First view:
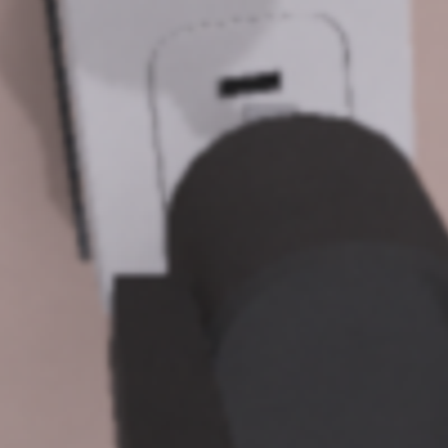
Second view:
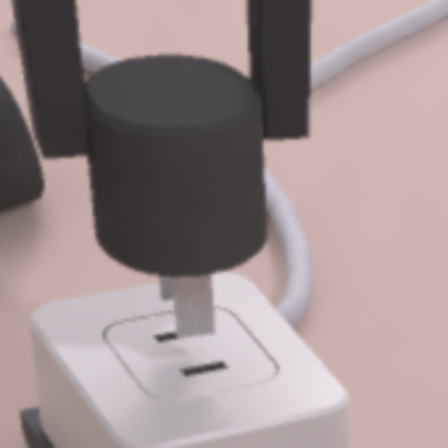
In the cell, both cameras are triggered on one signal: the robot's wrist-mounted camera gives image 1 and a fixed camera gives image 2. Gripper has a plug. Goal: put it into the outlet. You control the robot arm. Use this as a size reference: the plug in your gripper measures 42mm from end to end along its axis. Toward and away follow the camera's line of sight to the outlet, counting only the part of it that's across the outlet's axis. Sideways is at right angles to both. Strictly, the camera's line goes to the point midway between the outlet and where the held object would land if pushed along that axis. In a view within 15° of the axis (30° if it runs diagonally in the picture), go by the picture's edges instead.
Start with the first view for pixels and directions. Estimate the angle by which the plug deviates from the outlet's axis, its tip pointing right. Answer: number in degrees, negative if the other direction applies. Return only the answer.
1
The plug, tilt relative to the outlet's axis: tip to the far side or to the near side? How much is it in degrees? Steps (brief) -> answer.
Tip at (264, 156)
30 mm back along its center line: (320, 306)
If it were straight, that would be at (323, 298)
The difference has a component of 5.9 px to the far side
At about 8.56 px/mm, that's 5.9 / 8.56 = 0.7 mm
Its rear end leans asin(0.7 / 30) = 1° that way, so its tip points to the near side
So: 1° to the near side
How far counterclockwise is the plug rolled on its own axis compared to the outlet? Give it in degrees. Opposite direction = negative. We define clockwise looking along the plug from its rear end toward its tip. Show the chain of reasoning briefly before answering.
Across its tip, its midline runs from (237, 156) to (291, 156)
Matched to the outlet, that would run from (237, 160) to (291, 153)
So it's rolled about 9° clockwise
So: -9
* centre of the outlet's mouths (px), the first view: (253, 132)
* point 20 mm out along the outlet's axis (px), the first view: (288, 214)
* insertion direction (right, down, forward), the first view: [-0.01, -0.39, 0.92]
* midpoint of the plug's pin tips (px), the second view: (187, 316)
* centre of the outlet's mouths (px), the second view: (190, 351)
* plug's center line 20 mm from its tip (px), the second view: (180, 212)
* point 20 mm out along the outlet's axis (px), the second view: (183, 247)
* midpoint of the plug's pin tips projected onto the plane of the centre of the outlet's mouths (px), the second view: (190, 351)
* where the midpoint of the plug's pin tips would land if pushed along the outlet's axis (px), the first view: (253, 130)
